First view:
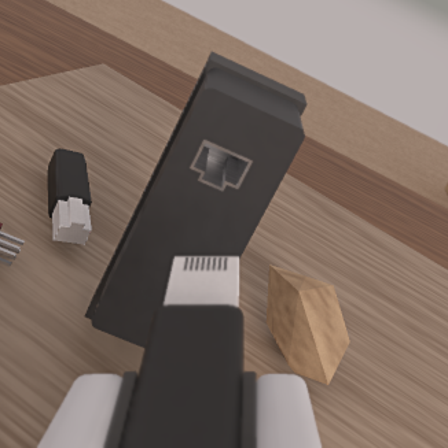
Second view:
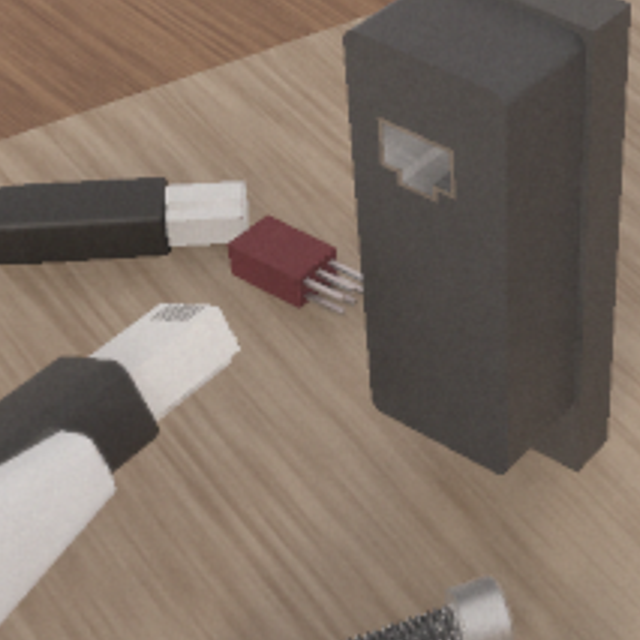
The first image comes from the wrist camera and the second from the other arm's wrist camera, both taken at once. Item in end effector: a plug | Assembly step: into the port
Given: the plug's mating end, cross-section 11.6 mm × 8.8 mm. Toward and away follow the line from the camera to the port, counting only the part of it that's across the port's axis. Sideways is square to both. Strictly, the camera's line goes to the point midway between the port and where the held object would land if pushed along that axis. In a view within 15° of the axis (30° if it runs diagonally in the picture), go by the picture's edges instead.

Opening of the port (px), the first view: (221, 164)
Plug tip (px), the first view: (207, 272)
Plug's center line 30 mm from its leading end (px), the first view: (188, 422)
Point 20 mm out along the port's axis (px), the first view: (216, 203)
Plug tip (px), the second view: (201, 324)
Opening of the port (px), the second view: (416, 158)
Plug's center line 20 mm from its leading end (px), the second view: (79, 418)
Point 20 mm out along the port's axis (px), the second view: (323, 227)
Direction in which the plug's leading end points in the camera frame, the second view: [0.50, -0.52, 0.69]
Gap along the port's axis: 43.0 mm
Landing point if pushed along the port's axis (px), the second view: (417, 162)
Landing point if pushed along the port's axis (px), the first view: (219, 167)
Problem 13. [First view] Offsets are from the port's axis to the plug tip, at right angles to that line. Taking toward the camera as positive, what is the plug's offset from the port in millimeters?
-0.8 mm
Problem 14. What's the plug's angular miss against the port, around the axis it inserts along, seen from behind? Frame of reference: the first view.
26 degrees counterclockwise
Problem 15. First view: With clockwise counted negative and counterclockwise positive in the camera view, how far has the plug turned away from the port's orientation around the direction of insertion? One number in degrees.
+26°
